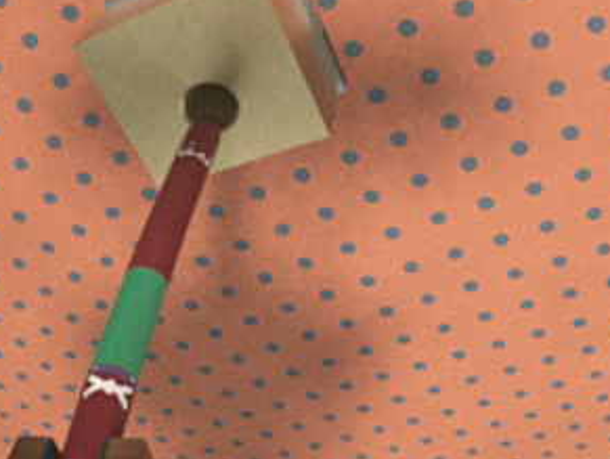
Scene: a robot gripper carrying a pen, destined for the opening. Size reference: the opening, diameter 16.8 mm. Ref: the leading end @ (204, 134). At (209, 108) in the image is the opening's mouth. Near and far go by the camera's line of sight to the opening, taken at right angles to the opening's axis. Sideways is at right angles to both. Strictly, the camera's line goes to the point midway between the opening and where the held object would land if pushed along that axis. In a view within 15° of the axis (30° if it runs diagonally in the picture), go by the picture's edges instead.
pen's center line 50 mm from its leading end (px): (159, 244)
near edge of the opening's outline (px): (219, 86)
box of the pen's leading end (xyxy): [190, 122, 218, 146]
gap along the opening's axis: 13 mm
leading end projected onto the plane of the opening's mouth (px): (213, 113)
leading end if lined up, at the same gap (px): (200, 129)
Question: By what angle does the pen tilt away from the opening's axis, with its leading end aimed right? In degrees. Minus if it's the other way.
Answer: 0
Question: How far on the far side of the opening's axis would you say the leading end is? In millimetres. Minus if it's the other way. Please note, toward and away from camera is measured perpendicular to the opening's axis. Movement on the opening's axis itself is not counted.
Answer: 1
